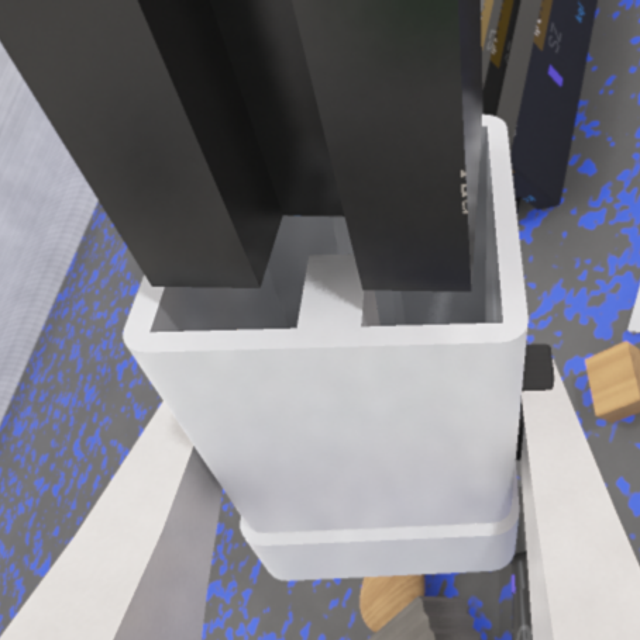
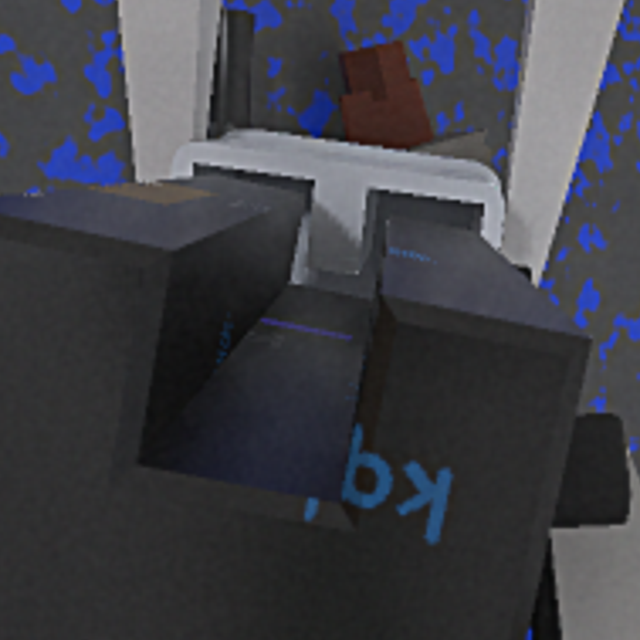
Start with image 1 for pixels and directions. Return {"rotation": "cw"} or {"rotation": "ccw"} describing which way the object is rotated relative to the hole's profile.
{"rotation": "cw"}
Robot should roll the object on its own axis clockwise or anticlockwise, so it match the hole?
anticlockwise
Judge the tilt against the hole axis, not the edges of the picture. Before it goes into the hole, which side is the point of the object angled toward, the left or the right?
It's angled toward the right.
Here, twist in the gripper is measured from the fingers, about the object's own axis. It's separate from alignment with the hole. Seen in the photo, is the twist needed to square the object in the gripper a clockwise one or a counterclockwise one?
It's a counterclockwise twist.
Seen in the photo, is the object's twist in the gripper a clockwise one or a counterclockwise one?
It's a clockwise twist.
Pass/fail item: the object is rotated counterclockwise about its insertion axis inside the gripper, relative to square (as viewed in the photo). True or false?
False
